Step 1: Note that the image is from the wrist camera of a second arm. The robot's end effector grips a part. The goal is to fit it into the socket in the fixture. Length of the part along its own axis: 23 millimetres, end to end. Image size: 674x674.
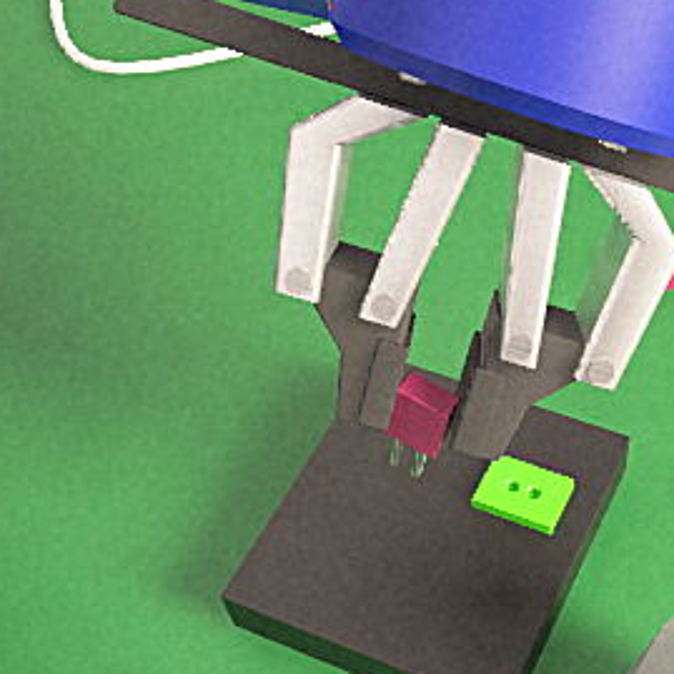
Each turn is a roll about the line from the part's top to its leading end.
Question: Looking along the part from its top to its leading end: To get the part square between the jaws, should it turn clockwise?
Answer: no
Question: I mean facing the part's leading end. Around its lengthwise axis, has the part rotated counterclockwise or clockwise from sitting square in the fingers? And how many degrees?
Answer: 16° counterclockwise
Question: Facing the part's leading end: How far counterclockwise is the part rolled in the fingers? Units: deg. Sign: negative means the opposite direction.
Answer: 16
